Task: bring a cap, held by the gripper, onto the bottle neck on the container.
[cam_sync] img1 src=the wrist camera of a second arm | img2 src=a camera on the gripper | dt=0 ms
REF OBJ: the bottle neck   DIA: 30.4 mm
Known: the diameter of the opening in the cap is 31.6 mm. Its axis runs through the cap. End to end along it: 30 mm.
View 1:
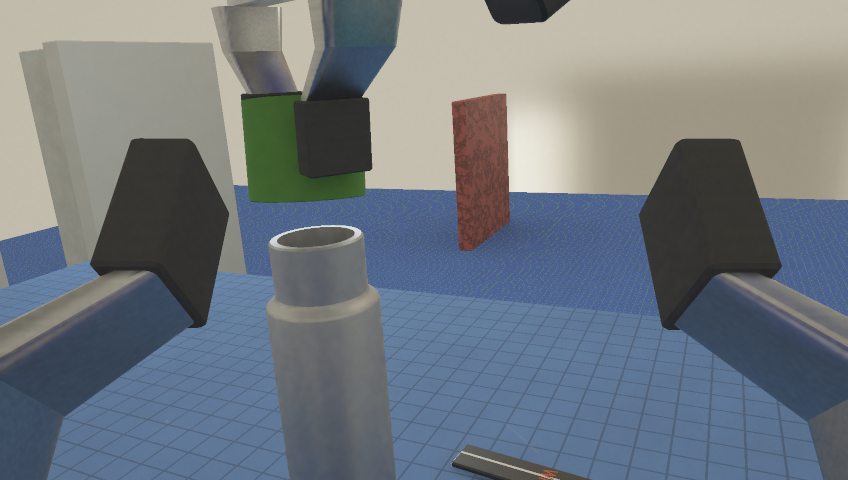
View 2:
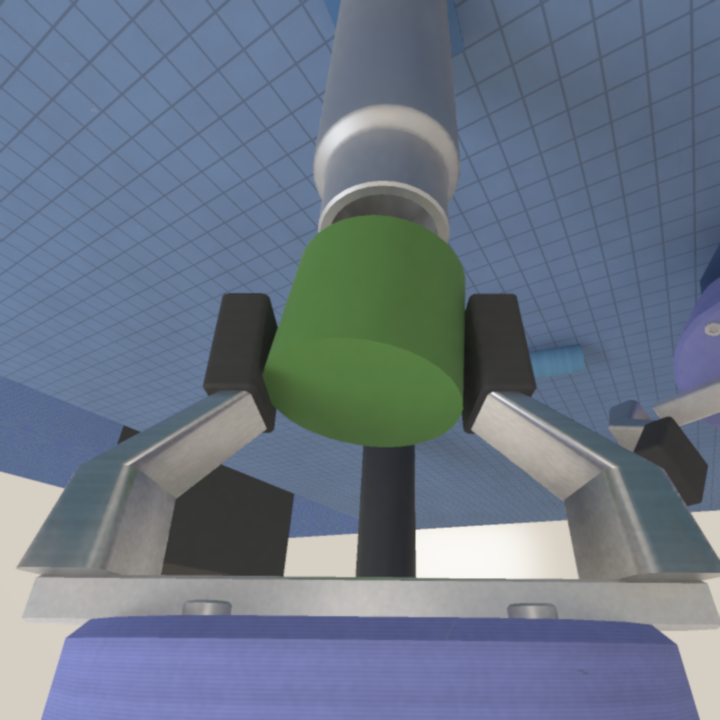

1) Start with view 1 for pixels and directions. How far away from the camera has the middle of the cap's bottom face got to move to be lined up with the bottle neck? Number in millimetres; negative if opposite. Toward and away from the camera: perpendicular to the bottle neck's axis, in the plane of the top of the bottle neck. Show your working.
View 1: leading end at (308, 197), bottle neck at (316, 236)
View 2: leading end at (380, 285), bottle neck at (383, 239)
Let g be the gap along the axis, d the offset away from view 1's camera, and s the offset to the right in view 1
s ≈ -0.9 mm
In view 1 it looks 12.5 mm out along the axis: 0.97 g + 0.24 d = 12.5
In view 2 it looks -0.1 mm across the axis (right is positive): -0.93 d + 0.37 s = -0.1
Solving: g = 12.9 mm, d = -0.3 mm
Final answer: +0.3
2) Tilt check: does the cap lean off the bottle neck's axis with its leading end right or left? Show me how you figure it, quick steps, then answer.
Leading end at (308, 197)
10 mm back along its center line: (306, 165)
If it were straight, that would be at (305, 165)
The difference has a component of 1.4 px right
At about 3.25 px/mm, that's 1.4 / 3.25 = 0.4 mm
Its tail end leans asin(0.4 / 10) = 2° that way, so its leading end points left
Final answer: Left
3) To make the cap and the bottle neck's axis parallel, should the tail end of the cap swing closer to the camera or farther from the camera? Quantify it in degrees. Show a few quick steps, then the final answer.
If it were straight, the cap would be seen about 80° from end-on
It's seen about 86° from end-on
Its tail end leans 86 - 80 = 6° farther from the camera, so its leading end points closer to the camera
Final answer: 6° closer
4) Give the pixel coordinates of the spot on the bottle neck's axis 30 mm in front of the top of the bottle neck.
(305, 142)
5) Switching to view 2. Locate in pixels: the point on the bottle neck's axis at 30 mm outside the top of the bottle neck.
(378, 347)
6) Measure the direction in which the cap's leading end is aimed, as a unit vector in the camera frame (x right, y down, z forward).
[0.15, -0.81, 0.57]
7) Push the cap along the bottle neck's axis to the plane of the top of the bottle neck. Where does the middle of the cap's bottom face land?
(382, 242)
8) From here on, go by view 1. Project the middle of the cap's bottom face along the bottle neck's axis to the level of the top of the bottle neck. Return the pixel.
(313, 237)
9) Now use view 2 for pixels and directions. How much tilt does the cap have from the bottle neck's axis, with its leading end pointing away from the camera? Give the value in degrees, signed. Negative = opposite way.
+5
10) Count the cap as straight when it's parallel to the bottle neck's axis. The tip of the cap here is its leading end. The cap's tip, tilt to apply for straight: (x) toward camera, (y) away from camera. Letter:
x
